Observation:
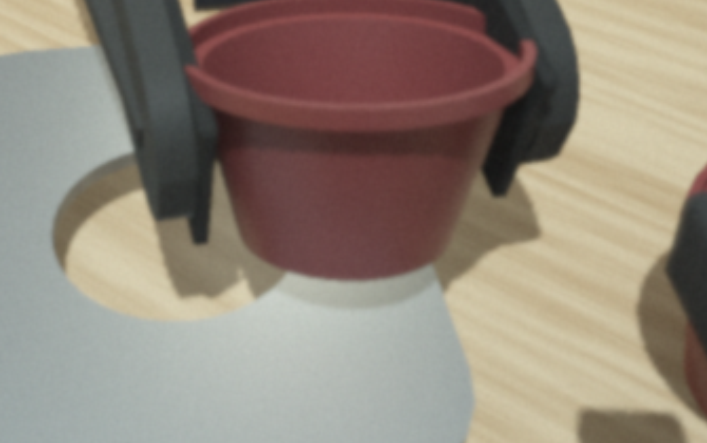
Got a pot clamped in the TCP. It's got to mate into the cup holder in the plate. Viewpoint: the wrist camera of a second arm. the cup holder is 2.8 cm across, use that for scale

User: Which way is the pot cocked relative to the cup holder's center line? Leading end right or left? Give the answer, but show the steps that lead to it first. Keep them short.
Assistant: Leading end at (343, 227)
20 mm back along its center line: (351, 47)
If it were straight, that would be at (362, 75)
The difference has a component of 9.1 px left
At about 10.53 px/mm, that's 9.1 / 10.53 = 0.9 mm
Its top leans asin(0.9 / 20) = 3° that way, so its leading end points right
Answer: right
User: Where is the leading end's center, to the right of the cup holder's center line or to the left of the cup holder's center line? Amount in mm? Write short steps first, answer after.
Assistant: Leading end at (343, 227), cup holder at (176, 226)
Gap along the axis ≈ 3.3 mm
Pushed straight in, it lands at (341, 249)
Its miss has a component of 165.2 px right
Scale that way ≈ 9.08 px/mm
Offset = 165.2 / 9.08 = 18.2 mm
Answer: 18.2 mm right
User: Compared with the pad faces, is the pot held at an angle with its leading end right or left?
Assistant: left
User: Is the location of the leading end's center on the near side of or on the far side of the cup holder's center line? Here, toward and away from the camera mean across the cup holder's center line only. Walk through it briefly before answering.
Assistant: Leading end at (343, 227), cup holder at (176, 226)
Gap along the axis ≈ 3.3 mm
Pushed straight in, it lands at (341, 249)
Its miss has a component of 15.4 px to the near side
Scale that way ≈ 6.39 px/mm
Offset = 15.4 / 6.39 = 2.4 mm
Answer: near side
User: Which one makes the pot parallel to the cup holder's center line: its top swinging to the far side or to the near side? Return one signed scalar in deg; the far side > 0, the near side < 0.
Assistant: -16
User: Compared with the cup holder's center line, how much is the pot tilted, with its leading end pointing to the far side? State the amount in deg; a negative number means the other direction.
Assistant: -16
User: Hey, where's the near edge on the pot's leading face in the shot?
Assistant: (347, 281)
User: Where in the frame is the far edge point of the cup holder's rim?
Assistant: (186, 145)
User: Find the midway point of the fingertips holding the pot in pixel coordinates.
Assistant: (368, 169)
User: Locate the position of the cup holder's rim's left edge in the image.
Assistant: (53, 220)
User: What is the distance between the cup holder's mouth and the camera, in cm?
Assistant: 12.1 cm
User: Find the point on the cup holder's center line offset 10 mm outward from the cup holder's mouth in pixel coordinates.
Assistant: (174, 158)
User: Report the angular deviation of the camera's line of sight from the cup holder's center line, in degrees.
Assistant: 46
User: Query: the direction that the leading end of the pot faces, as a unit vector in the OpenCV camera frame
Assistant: [0.04, 0.88, 0.48]
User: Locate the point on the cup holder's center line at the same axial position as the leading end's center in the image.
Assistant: (176, 204)
